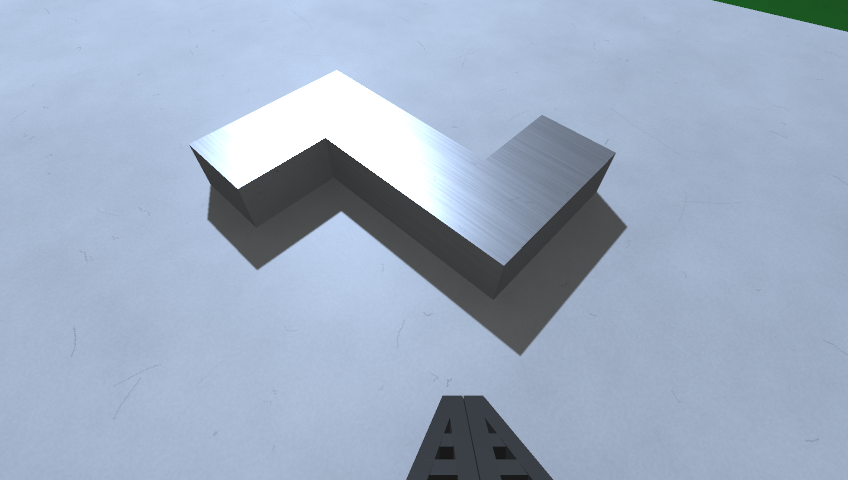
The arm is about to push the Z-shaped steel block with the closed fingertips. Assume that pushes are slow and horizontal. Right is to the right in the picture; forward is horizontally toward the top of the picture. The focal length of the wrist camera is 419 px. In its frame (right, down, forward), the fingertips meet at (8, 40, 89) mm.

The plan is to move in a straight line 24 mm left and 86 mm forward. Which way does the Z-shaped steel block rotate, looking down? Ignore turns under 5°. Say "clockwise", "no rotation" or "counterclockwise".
no rotation

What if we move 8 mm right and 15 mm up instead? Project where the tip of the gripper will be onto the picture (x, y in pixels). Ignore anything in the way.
(511, 406)

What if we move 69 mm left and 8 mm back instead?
(112, 470)
